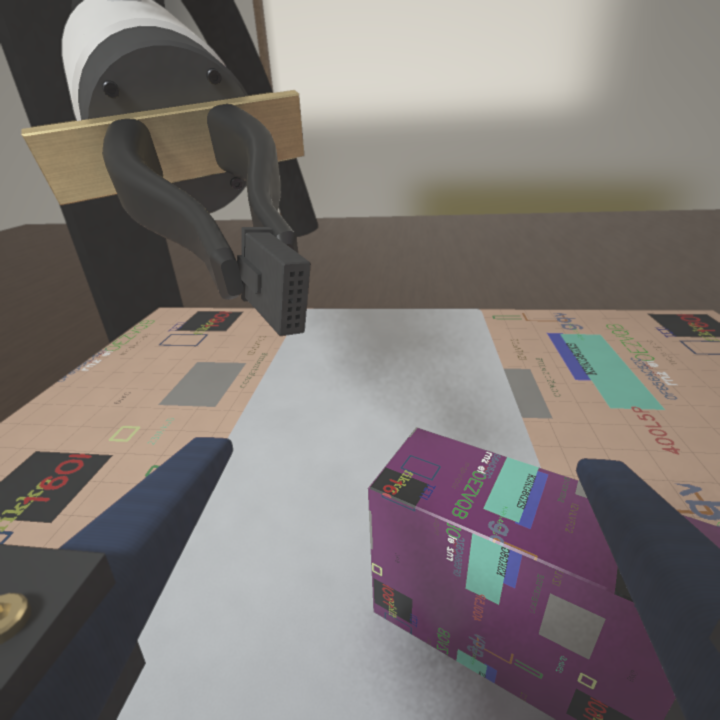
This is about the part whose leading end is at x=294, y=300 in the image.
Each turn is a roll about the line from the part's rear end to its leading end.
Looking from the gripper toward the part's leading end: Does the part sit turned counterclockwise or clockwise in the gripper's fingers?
counterclockwise
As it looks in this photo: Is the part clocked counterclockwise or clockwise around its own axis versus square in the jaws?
clockwise
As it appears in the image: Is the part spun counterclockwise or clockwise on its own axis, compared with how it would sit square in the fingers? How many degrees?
clockwise, 15°
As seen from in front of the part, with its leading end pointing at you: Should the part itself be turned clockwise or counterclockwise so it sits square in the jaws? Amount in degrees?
counterclockwise, 15°
